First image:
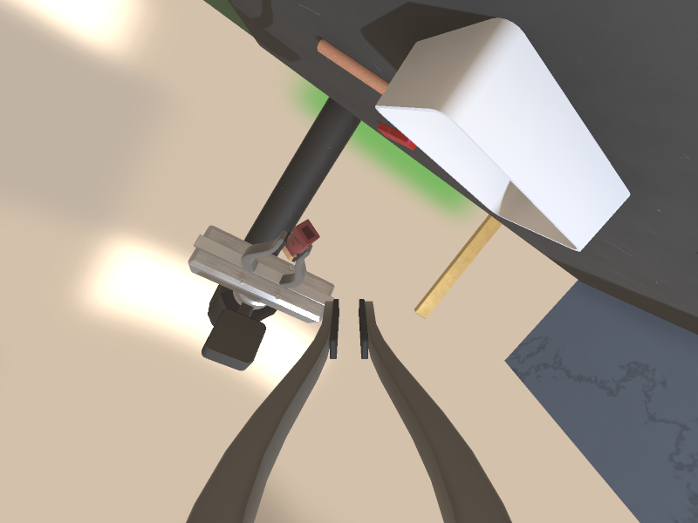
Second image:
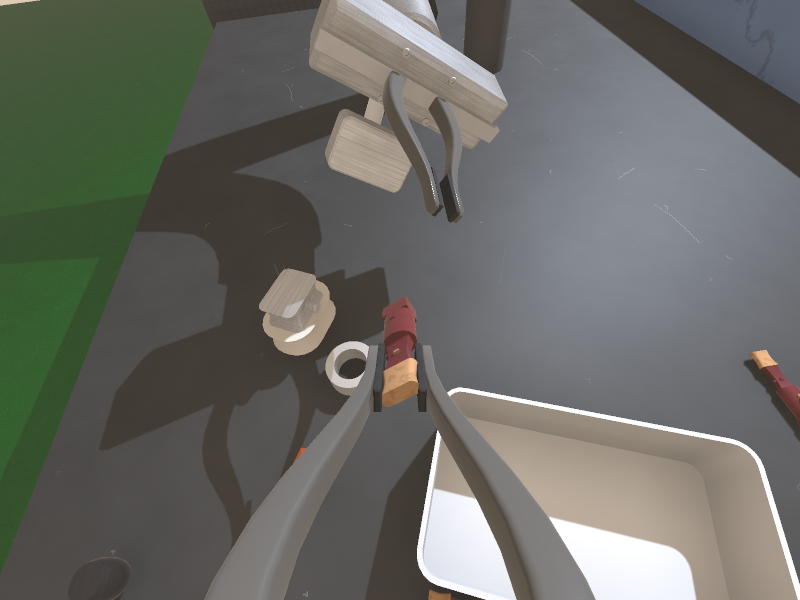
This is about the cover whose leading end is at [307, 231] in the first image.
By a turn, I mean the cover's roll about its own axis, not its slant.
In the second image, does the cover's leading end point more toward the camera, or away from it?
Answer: Away
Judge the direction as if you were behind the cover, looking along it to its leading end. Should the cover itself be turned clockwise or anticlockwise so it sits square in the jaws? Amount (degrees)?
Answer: Clockwise, 31 degrees
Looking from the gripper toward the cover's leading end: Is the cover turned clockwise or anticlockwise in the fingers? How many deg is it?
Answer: Anticlockwise, 31 degrees
